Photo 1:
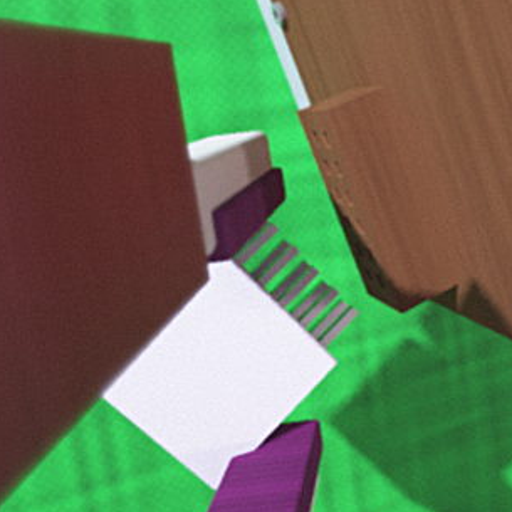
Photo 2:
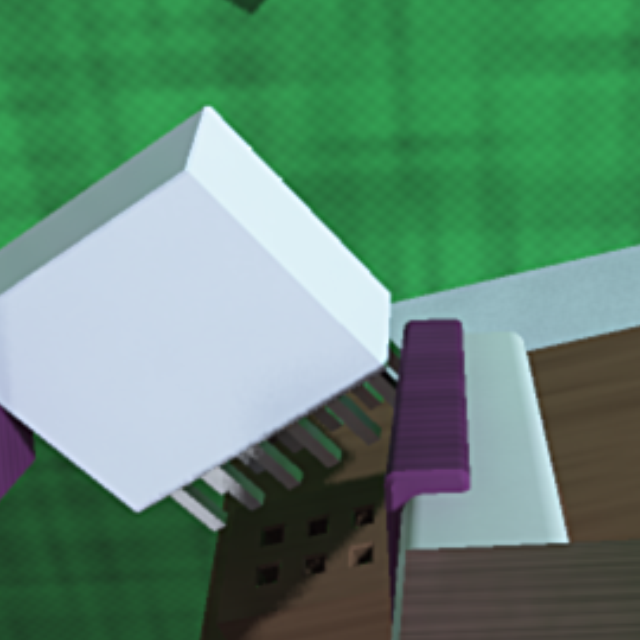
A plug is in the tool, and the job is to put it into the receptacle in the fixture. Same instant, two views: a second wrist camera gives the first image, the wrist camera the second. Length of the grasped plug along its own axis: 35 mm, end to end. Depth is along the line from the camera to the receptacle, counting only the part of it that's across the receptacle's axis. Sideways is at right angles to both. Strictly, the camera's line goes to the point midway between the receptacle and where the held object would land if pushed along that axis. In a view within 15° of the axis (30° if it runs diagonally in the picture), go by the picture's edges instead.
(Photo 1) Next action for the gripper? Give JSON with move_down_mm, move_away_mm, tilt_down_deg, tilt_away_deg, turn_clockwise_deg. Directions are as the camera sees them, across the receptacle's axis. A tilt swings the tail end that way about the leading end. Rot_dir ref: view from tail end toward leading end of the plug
{"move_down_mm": -3.3, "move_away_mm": -4.8, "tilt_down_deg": -19, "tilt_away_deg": -7, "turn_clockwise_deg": 0}
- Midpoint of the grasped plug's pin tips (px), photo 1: [301, 255]
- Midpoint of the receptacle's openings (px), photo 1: [348, 210]
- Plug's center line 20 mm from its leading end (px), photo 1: [212, 343]
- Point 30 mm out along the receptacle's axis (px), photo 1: [175, 292]
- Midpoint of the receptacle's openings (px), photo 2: [385, 529]
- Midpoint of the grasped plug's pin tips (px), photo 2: [317, 451]
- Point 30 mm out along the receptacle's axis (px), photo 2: [285, 316]
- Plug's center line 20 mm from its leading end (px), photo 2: [183, 330]
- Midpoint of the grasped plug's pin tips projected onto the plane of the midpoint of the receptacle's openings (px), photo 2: [346, 510]
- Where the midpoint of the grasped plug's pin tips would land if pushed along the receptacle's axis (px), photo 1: [349, 232]
